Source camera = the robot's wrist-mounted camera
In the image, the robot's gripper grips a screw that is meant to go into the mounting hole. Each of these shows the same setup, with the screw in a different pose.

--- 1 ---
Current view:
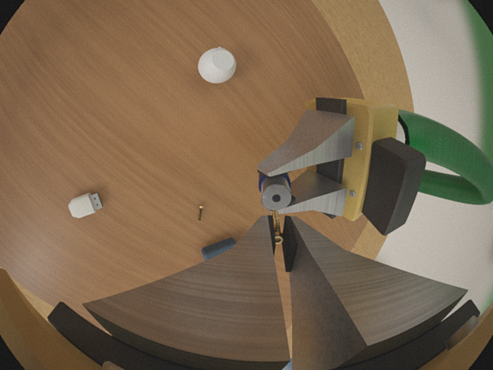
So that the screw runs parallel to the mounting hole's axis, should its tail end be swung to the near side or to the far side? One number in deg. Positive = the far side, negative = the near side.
0
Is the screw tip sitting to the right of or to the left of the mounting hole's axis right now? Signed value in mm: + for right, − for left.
-1.4

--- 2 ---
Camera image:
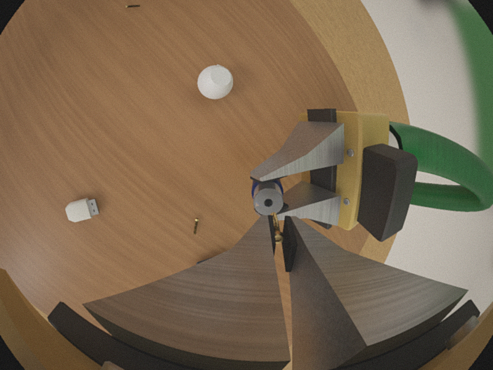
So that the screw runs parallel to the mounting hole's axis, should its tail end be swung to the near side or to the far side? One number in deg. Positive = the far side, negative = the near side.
-2
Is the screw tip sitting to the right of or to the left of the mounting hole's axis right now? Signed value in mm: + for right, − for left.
1.8

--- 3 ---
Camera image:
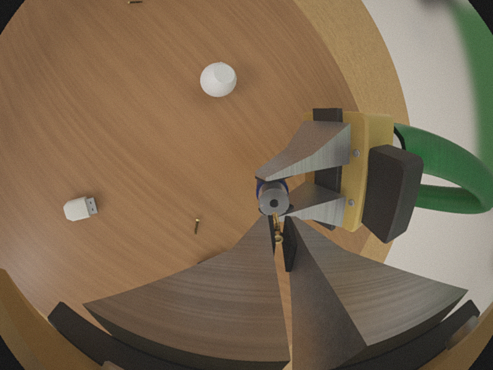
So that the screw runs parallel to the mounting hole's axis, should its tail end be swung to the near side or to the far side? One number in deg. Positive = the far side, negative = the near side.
-3
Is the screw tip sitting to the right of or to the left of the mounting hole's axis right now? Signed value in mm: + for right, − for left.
-0.4

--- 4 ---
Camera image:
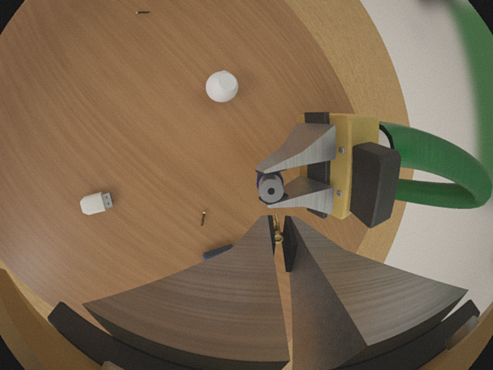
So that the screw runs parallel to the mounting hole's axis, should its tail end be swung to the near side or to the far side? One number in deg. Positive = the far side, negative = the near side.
0
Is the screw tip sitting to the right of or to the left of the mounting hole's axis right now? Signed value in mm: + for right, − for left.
0.0

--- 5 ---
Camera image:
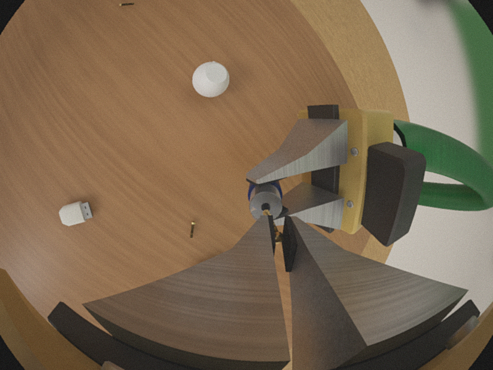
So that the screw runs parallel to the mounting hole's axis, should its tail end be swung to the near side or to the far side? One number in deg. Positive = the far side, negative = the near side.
-11
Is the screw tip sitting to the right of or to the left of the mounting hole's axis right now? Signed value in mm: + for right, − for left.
-0.1

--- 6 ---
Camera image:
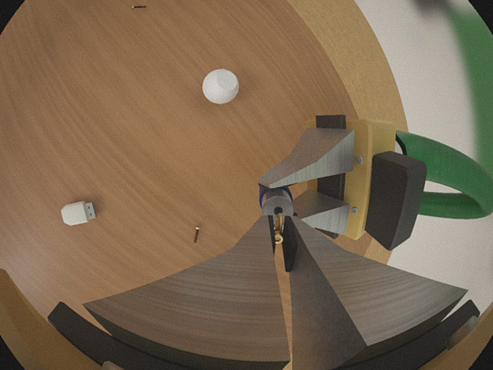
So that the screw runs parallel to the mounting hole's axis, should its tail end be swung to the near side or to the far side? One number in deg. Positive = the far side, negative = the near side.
-1
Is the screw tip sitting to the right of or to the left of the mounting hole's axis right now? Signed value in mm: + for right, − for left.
0.2

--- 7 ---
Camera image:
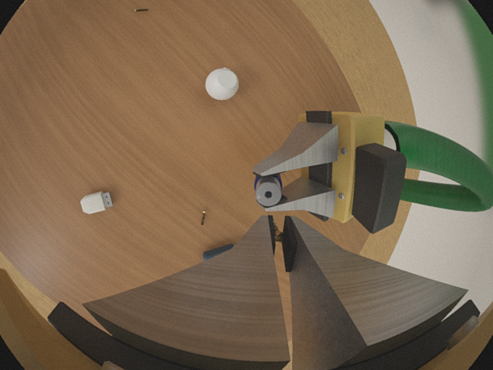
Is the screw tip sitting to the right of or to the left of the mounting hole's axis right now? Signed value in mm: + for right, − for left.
0.2

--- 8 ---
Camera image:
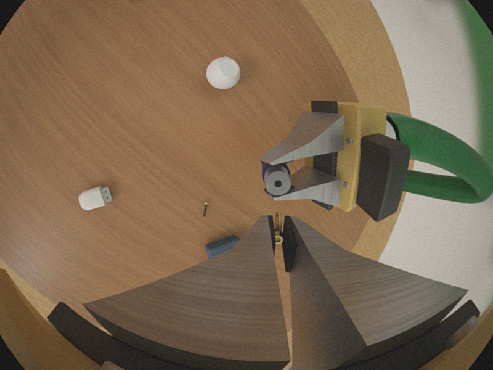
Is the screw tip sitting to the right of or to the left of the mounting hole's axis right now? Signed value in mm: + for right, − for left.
-2.6
